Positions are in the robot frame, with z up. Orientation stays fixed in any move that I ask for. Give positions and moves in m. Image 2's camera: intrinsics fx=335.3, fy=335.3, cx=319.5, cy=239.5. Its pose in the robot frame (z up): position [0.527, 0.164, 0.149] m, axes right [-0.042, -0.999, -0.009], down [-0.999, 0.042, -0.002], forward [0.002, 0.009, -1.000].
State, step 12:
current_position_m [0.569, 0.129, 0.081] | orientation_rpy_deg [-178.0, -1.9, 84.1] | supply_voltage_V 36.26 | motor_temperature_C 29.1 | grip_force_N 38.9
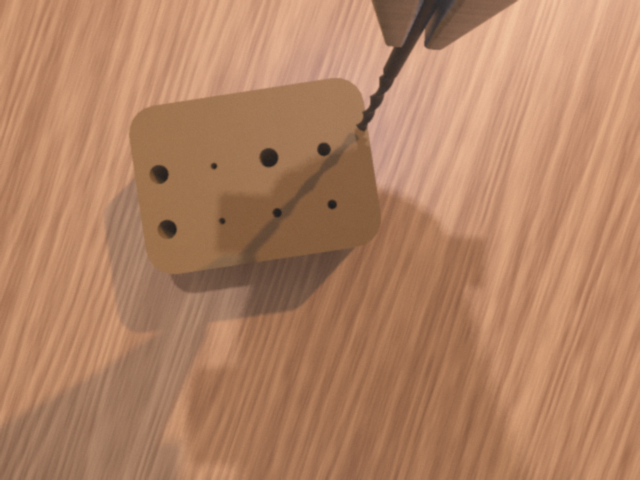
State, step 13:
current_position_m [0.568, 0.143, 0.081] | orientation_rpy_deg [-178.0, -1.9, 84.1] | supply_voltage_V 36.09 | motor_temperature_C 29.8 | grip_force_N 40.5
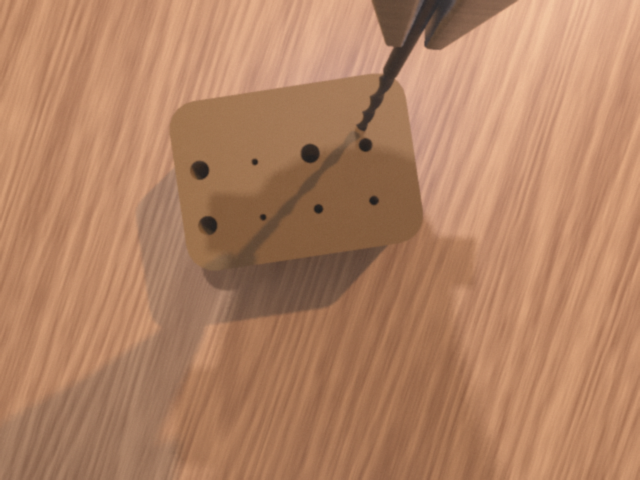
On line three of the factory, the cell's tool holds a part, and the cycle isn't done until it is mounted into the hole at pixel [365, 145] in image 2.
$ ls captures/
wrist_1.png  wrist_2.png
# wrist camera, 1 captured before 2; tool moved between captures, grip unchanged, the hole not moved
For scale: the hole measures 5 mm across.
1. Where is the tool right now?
[0.568, 0.143, 0.081]

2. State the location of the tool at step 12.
[0.569, 0.129, 0.081]

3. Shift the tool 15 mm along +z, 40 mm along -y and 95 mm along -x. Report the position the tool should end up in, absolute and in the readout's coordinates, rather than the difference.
[0.473, 0.103, 0.096]

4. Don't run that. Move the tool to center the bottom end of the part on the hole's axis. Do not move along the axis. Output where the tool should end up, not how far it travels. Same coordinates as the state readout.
[0.562, 0.141, 0.081]
